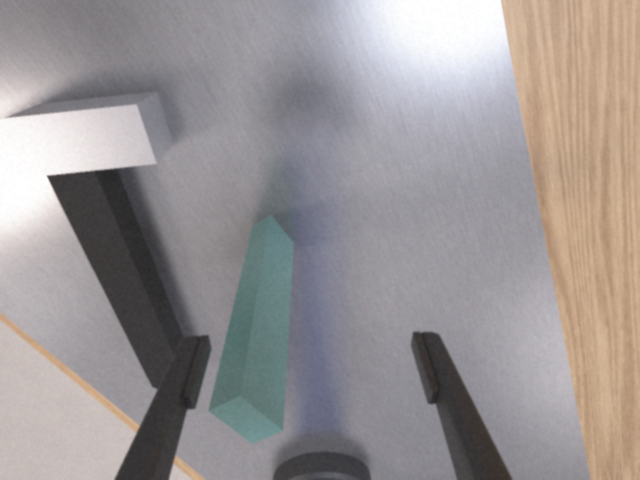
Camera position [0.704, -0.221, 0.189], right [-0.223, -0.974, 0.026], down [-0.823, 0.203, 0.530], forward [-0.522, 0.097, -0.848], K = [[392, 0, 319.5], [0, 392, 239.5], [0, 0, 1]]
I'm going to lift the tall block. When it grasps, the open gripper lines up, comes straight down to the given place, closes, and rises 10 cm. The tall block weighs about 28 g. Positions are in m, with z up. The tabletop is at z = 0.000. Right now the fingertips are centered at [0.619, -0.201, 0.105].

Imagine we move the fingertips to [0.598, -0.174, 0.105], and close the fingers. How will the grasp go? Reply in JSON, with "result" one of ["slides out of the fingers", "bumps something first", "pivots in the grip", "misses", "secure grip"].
{"result": "secure grip"}
